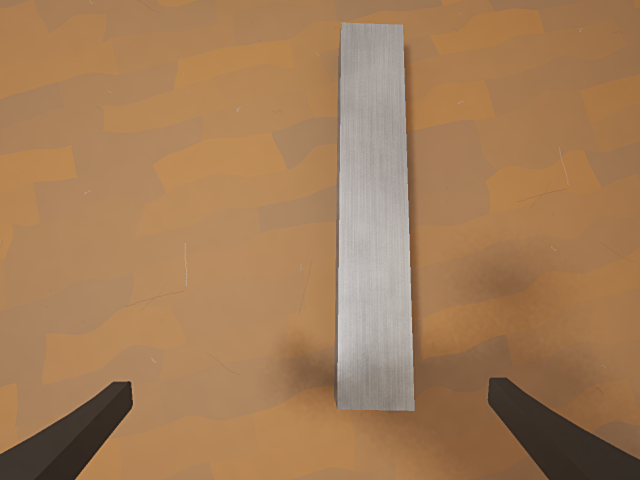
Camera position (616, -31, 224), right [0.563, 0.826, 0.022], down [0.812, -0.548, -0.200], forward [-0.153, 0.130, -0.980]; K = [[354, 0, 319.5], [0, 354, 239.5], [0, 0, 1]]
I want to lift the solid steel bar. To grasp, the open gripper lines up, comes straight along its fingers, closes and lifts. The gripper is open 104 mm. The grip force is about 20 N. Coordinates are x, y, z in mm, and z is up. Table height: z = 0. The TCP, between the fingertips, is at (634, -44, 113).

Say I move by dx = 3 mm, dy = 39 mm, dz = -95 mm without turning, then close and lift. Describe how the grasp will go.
It swings in the fingers, since they grip too far from its center of mass.
